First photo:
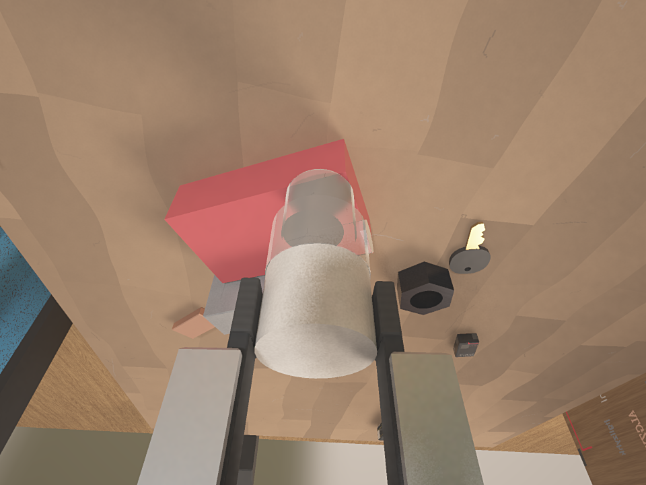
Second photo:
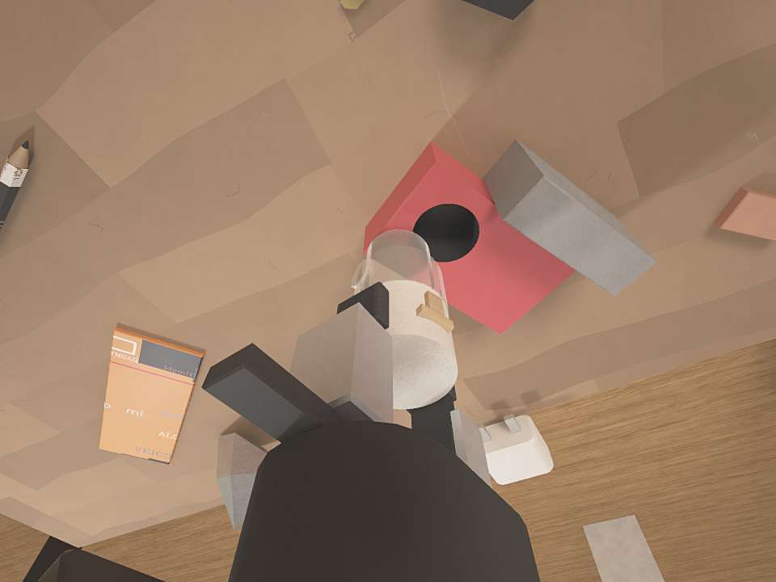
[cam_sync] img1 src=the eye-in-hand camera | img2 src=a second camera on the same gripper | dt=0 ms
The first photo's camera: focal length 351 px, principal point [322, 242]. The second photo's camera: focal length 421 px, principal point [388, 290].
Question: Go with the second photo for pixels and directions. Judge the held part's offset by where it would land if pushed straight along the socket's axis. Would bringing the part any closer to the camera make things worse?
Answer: No
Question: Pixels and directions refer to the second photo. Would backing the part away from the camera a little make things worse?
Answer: Yes
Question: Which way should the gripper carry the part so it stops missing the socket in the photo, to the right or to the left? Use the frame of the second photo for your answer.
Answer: It should carry it to the right.
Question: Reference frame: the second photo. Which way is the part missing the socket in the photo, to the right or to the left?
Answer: It's missing it to the left.
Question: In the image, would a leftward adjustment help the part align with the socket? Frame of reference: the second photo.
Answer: No
